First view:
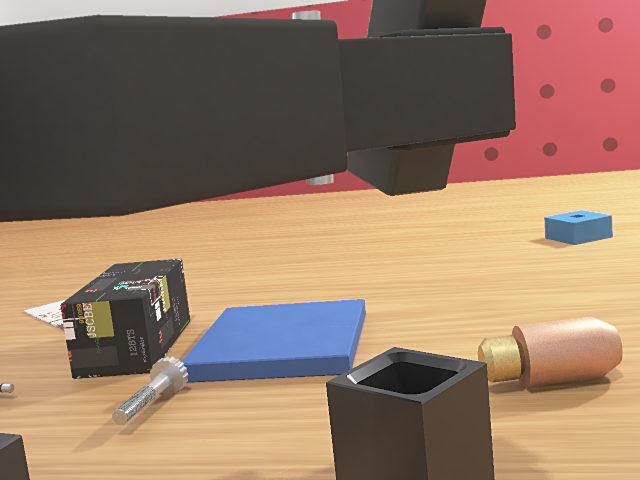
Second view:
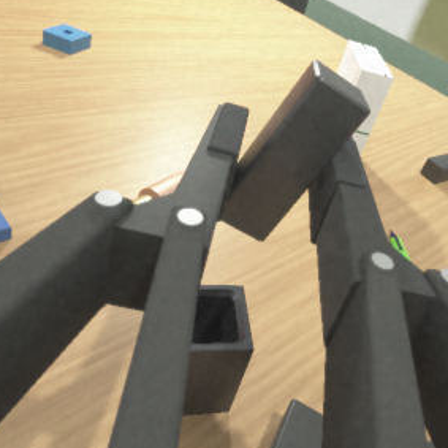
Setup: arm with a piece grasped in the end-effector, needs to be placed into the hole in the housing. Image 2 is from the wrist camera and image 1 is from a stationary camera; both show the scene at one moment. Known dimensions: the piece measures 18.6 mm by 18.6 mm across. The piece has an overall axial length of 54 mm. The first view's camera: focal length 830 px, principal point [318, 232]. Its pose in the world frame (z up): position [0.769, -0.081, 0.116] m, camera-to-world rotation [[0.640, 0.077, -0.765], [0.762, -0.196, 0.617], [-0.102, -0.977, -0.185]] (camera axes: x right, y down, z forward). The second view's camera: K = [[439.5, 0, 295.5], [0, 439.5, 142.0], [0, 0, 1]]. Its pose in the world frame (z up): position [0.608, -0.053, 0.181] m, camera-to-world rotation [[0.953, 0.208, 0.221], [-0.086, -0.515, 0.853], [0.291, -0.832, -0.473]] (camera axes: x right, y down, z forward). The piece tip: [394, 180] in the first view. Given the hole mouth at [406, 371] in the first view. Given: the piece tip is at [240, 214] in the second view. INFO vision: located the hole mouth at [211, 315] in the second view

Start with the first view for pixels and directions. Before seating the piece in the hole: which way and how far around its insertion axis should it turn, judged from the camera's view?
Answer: counterclockwise 14°
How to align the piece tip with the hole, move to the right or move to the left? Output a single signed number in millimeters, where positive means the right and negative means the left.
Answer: -1.2
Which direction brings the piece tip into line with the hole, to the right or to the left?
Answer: left
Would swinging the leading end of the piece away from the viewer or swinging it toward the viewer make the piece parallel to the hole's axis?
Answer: toward
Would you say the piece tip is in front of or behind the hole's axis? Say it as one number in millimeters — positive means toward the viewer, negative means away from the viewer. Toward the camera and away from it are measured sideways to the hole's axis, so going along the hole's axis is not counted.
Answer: -1.7
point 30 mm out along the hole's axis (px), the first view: [396, 254]
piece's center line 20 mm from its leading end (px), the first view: [410, 99]
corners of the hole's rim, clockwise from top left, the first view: [349, 378], [397, 353], [462, 364], [416, 392]
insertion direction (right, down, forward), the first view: [0.10, 0.98, 0.18]
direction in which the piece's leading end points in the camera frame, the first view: [-0.14, 0.91, 0.39]
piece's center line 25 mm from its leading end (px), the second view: [284, 157]
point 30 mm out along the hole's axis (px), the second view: [229, 258]
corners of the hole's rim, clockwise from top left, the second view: [183, 292], [234, 293], [241, 338], [184, 340]
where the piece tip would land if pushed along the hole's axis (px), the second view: [210, 310]
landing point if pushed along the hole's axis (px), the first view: [411, 368]
